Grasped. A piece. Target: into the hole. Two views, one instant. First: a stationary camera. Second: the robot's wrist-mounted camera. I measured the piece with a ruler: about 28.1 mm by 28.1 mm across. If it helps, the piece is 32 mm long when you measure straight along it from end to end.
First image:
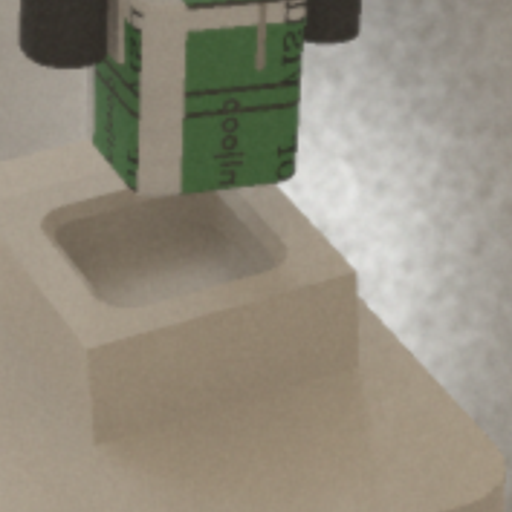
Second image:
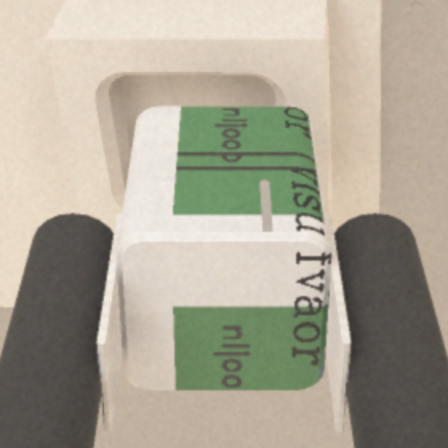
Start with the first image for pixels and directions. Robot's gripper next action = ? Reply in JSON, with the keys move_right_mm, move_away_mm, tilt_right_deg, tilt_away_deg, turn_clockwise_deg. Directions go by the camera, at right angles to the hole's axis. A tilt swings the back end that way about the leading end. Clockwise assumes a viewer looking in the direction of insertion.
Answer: {"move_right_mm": -4.9, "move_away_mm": -6.0, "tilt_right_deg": -5, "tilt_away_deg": -7, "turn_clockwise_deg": -4}
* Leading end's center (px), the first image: [189, 157]
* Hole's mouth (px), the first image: [163, 238]
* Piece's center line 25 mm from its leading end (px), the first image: [195, 12]
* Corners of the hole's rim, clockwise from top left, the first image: [44, 217], [208, 173], [284, 258], [116, 306]
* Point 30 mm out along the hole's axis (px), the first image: [153, 77]
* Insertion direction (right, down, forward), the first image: [-0.01, 0.79, 0.61]
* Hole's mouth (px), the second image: [194, 149]
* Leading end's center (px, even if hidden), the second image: [223, 176]
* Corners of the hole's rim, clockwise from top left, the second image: [102, 81], [273, 82], [281, 213], [124, 209]
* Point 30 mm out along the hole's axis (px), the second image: [166, 276]
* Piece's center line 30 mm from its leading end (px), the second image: [223, 307]
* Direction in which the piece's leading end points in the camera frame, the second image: [0.00, -0.44, 0.90]
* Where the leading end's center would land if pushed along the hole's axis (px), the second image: [231, 133]
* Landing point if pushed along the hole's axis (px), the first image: [192, 216]
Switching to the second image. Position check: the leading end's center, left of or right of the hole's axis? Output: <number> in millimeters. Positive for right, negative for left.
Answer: 5.8
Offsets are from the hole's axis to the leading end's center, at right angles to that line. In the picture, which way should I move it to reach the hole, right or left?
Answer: left
